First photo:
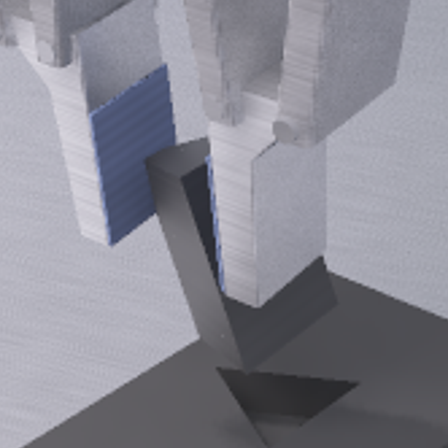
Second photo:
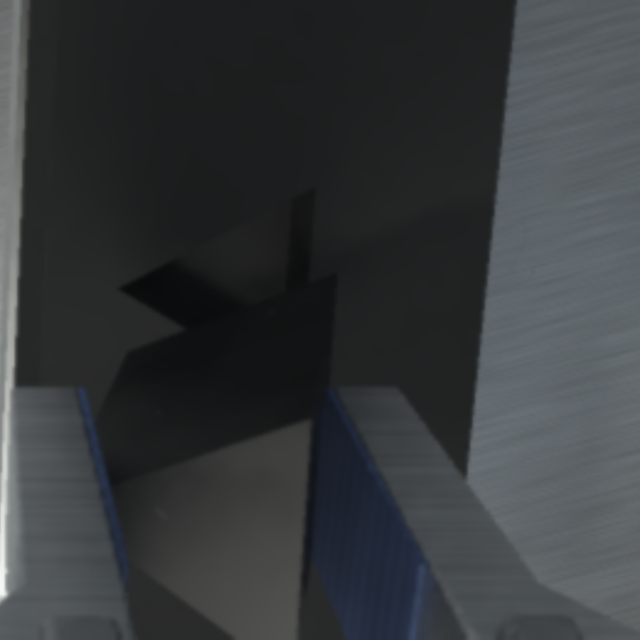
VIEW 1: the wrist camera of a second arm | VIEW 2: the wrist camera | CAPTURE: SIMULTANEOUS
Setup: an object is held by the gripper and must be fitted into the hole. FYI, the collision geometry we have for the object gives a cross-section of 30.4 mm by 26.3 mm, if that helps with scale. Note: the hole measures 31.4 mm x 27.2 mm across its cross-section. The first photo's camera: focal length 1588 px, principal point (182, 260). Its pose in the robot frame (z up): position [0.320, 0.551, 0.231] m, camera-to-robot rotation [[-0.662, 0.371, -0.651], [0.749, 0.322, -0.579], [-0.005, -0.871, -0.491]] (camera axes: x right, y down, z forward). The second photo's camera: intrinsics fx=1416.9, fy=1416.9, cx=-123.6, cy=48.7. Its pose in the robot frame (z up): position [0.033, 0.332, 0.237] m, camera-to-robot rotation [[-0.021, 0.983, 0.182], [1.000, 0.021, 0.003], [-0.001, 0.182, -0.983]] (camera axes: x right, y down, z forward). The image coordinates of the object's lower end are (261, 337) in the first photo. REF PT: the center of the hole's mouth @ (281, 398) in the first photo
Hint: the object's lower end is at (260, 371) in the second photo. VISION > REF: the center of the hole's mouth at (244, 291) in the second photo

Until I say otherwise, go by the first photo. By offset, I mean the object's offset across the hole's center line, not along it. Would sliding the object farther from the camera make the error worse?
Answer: No

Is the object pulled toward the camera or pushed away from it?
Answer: pulled

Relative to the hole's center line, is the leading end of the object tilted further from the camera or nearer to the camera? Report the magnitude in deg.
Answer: Nearer, 10°

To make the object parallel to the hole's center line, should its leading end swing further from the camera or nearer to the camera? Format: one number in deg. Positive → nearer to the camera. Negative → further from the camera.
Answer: -10

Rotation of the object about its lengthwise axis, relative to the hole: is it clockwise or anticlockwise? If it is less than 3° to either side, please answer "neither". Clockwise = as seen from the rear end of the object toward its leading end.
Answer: neither

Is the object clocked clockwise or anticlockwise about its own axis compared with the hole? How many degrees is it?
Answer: Anticlockwise, 1°

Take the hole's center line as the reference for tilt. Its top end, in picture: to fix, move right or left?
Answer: right

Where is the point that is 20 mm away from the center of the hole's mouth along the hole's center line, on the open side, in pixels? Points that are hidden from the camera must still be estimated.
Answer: (283, 316)

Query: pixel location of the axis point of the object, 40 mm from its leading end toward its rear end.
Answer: (199, 153)

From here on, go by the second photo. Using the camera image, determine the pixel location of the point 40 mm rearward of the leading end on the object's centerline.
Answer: (216, 532)

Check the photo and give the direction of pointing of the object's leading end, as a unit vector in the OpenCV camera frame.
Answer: [0.36, -0.22, 0.91]

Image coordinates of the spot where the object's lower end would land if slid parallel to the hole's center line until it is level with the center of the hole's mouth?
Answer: (229, 324)

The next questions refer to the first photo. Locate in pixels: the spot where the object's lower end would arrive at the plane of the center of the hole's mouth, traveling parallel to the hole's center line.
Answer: (259, 405)
